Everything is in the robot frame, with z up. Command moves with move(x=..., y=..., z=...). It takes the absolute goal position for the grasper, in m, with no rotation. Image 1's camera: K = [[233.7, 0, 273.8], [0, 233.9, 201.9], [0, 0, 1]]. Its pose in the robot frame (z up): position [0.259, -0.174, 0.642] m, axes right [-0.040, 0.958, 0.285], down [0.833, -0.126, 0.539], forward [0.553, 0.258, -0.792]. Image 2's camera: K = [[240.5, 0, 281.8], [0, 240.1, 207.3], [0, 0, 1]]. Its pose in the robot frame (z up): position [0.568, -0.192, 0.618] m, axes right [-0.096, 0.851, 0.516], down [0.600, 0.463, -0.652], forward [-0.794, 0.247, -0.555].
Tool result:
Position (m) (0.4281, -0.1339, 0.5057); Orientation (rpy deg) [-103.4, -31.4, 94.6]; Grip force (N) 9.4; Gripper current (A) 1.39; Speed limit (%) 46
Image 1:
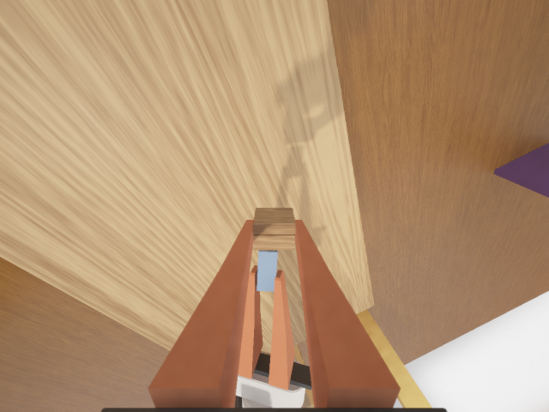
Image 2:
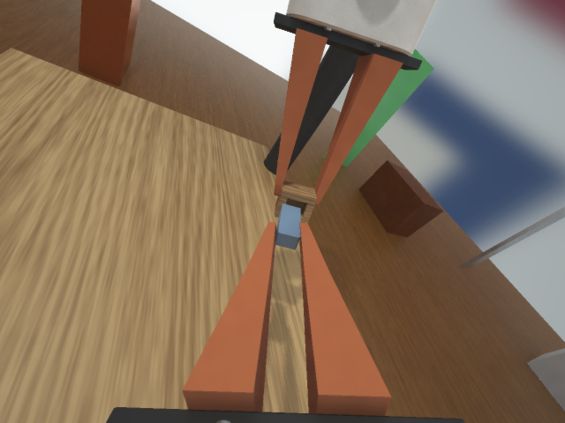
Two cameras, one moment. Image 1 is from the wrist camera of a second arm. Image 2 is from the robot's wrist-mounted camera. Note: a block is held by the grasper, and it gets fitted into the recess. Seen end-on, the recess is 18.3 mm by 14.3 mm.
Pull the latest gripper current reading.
1.39 A
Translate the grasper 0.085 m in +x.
move(x=0.5131, y=-0.1339, z=0.5057)
